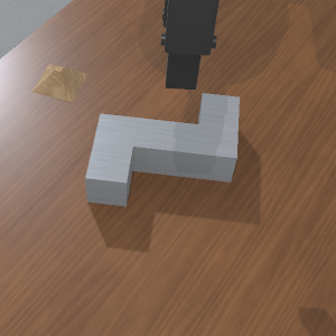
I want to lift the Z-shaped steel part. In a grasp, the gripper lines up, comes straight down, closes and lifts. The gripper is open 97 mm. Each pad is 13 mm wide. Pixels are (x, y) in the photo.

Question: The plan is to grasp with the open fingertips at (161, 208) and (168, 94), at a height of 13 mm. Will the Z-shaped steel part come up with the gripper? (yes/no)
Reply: yes
